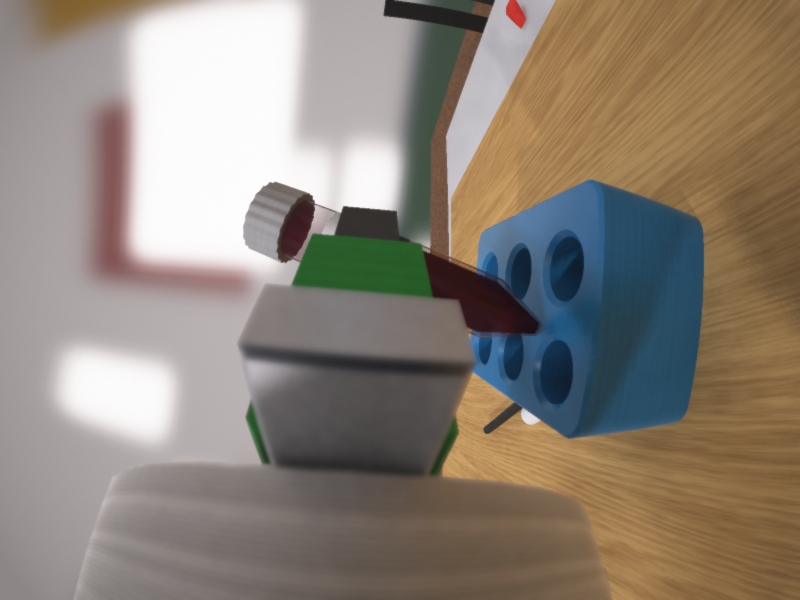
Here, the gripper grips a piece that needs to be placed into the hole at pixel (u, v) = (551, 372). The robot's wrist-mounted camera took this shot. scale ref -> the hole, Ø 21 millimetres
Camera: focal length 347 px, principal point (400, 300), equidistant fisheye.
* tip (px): (537, 328)
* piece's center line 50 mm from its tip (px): (399, 270)
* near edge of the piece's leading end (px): (540, 328)
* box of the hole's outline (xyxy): [535, 339, 569, 404]
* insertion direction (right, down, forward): [0.99, 0.09, 0.11]
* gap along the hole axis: 0.0024 m
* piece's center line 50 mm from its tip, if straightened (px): (388, 317)
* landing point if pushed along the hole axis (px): (543, 329)
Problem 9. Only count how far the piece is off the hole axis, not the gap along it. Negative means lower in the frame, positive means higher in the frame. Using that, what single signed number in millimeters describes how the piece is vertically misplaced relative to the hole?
+14.0 mm
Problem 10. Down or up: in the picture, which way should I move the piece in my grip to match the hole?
down
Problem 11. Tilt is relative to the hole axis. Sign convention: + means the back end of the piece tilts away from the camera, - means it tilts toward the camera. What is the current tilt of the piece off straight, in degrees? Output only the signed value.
+6
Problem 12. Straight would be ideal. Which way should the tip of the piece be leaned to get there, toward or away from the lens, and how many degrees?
Away from the lens, 6°
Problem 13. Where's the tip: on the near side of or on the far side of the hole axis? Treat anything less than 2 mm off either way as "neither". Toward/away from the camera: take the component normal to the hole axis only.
far side
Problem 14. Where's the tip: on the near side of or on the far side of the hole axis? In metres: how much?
far side, 0.0065 m
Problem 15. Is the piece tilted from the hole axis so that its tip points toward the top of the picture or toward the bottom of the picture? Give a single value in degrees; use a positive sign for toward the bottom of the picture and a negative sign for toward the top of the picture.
19
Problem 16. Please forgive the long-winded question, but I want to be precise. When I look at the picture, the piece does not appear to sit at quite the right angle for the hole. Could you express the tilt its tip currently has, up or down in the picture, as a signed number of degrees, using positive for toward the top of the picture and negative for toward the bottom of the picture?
-19°
